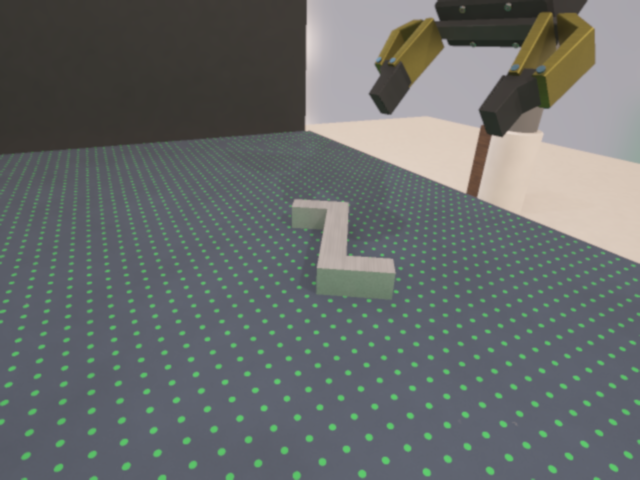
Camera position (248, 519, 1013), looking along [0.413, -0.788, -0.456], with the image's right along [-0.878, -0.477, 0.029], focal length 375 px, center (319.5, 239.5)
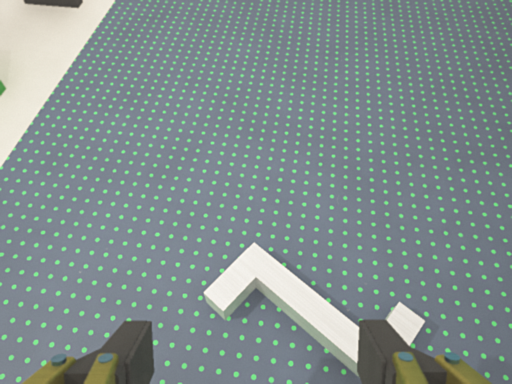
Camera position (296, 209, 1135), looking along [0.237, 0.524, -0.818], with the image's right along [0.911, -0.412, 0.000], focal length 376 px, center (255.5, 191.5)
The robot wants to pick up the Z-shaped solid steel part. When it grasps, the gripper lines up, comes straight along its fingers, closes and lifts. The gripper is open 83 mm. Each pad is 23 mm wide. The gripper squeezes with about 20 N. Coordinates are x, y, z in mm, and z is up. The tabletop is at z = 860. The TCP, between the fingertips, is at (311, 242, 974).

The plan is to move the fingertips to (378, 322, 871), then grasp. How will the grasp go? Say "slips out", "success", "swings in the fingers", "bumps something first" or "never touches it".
bumps something first

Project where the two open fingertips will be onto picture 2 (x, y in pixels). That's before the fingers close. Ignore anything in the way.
(238, 242) and (344, 242)

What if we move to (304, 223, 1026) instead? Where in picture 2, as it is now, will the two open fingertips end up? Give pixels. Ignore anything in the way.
(103, 382) and (419, 380)

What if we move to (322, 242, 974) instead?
(179, 334) and (379, 334)

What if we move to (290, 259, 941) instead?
(118, 347) and (287, 346)

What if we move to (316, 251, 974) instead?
(159, 321) and (356, 320)
